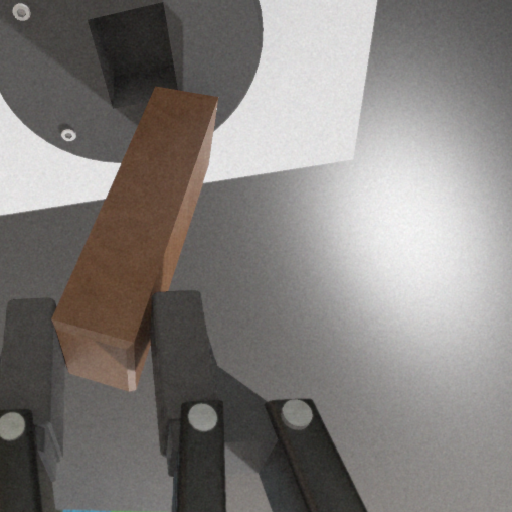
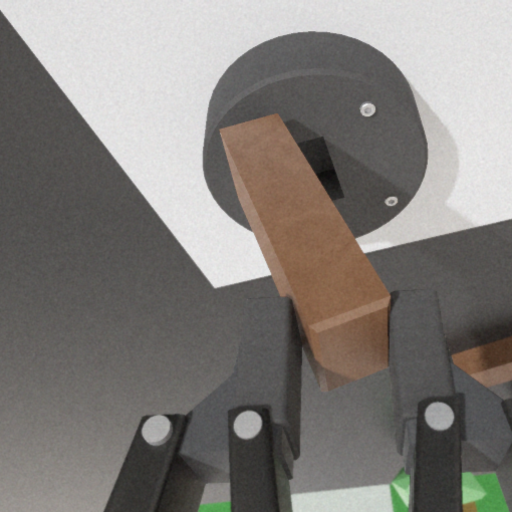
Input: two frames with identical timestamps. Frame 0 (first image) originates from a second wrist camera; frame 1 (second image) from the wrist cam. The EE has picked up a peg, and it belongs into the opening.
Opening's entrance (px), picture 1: [135, 60]
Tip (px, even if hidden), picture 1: [184, 125]
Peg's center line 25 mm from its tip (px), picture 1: [159, 192]
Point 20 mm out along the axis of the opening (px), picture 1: [135, 108]
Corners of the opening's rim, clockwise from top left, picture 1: [87, 19], [163, 2], [178, 95], [112, 108]
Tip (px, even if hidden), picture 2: [255, 155]
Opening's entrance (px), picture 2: [306, 176]
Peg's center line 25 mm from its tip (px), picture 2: [282, 208]
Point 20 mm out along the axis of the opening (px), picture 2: [309, 221]
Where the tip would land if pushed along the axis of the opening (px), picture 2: [256, 140]
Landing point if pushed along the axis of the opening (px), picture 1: [183, 109]
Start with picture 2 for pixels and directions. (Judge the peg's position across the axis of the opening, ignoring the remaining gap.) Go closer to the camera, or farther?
Farther.
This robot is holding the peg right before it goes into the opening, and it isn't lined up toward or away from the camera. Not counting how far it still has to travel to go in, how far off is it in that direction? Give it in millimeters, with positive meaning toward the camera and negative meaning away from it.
+13.7 mm
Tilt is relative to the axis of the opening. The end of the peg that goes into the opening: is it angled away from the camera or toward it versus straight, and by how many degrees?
Away from the camera, 5.8°
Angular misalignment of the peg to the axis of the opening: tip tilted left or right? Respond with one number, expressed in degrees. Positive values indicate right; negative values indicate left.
-16.7
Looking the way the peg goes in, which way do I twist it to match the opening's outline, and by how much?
Counterclockwise, 11.4°
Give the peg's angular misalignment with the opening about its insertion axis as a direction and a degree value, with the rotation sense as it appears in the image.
clockwise 11.4 deg
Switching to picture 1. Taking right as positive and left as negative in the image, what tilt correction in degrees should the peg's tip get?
-17.5°
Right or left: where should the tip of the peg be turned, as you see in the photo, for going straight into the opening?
left
